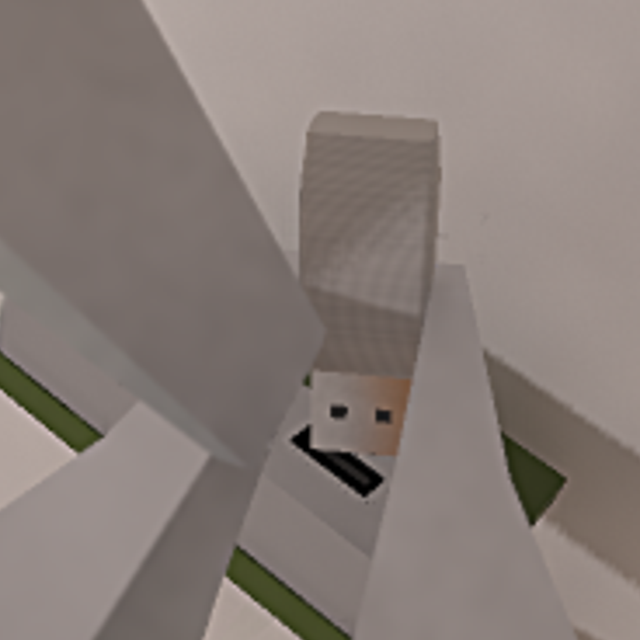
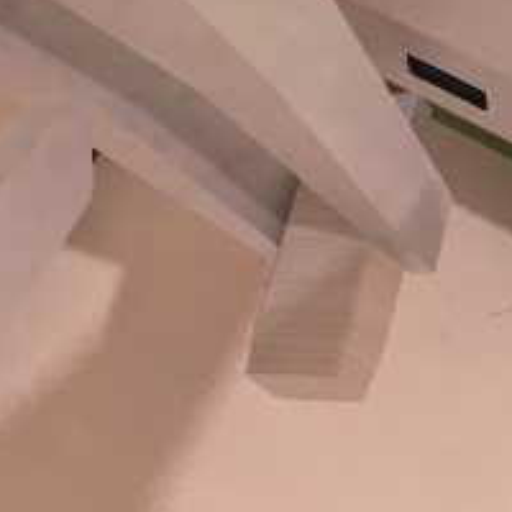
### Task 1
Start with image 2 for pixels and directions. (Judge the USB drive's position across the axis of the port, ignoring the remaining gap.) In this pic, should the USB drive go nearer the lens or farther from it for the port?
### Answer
Farther

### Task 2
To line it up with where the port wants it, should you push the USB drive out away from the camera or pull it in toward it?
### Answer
Push out

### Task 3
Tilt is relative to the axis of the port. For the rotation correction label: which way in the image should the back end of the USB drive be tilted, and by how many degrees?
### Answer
Left, 17°

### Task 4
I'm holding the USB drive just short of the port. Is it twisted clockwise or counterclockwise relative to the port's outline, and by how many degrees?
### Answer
Counterclockwise, 26 degrees.

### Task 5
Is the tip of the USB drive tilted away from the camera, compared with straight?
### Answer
Yes

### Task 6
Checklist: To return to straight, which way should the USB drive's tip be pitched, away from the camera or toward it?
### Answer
The tip should be pitched 8° toward the camera.

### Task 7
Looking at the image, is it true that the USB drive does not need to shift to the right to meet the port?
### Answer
No

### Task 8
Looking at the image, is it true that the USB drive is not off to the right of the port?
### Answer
Yes
